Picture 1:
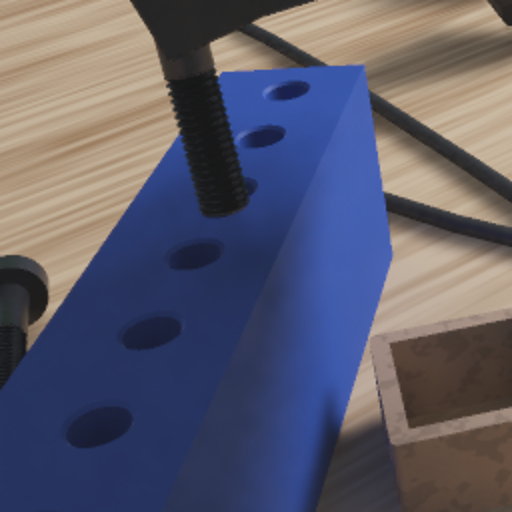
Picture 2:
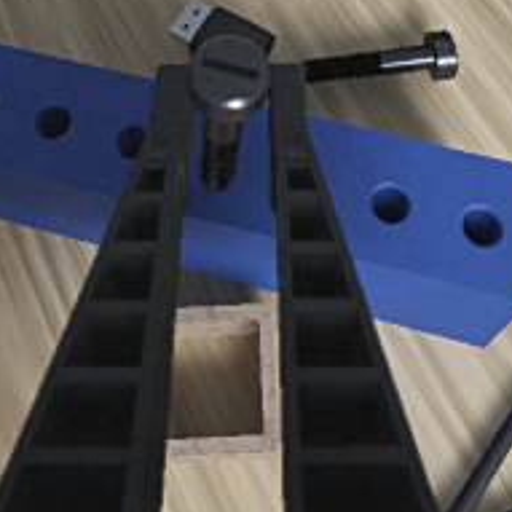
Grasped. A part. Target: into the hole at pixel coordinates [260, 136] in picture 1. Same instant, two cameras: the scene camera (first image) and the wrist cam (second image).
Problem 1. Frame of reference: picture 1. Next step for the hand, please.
Tilt the part's top 3° right and 6° to the near side, pivoting on its lower end. Move the part 8.0 mm right and 38.4 mm to the far side. Then push it straight in.

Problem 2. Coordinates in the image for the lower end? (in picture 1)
[225, 207]

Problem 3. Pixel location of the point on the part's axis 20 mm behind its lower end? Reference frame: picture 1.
[194, 89]

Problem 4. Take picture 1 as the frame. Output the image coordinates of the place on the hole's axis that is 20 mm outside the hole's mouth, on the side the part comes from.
[241, 37]

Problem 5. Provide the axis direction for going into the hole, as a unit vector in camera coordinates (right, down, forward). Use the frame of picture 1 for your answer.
[0.09, 0.91, 0.39]

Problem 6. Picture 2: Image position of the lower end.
[217, 175]

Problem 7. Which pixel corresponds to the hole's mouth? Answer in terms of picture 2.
[390, 203]

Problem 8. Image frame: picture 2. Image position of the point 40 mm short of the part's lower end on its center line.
[228, 83]

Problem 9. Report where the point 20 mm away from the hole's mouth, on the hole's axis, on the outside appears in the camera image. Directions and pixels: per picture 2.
[401, 170]

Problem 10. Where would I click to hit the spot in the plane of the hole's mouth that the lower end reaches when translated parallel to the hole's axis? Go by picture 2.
[218, 186]

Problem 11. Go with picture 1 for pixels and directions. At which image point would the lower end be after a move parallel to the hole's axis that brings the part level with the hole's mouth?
[233, 245]

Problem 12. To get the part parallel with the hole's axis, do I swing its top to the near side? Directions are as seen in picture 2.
Yes

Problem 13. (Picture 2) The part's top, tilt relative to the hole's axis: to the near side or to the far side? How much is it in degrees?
Far side, 4°
